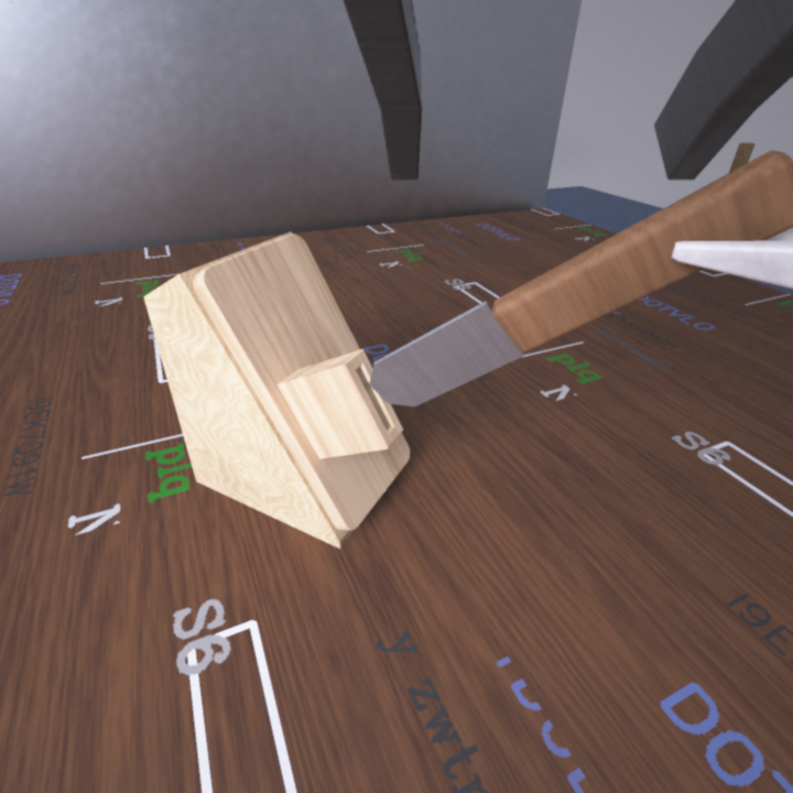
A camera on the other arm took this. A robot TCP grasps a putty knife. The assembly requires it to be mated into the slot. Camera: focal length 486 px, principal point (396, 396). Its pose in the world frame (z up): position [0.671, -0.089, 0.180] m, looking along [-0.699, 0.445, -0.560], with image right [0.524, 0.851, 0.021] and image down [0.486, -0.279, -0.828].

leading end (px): (378, 393)
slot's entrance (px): (375, 399)
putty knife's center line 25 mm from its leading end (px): (433, 366)
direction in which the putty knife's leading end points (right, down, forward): [-0.79, 0.39, 0.48]
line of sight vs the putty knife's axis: 60°

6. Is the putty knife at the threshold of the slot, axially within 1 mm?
yes
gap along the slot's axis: 0.6 mm
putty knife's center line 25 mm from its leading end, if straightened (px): (432, 380)
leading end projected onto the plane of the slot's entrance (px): (377, 393)

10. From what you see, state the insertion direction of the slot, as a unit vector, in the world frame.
[-0.75, -0.44, -0.50]

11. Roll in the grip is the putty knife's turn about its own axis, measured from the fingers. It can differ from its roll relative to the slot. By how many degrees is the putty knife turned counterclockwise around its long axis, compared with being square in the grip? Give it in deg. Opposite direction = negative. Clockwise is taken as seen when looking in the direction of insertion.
8

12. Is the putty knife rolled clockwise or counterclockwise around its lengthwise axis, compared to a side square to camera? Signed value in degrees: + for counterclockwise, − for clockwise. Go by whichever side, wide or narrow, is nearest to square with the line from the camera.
34

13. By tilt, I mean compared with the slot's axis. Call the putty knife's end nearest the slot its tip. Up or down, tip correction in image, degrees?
Up 12°

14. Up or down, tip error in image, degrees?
Down 12°

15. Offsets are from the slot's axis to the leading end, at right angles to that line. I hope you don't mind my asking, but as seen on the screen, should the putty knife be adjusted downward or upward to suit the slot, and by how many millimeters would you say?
Downward, 1.8 mm

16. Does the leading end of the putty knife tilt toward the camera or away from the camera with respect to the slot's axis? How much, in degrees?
toward, 8°

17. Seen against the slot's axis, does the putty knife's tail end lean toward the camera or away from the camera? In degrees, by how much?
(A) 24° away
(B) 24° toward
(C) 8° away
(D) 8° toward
C

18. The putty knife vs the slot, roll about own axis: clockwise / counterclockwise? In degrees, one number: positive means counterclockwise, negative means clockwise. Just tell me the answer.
21
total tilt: 14°
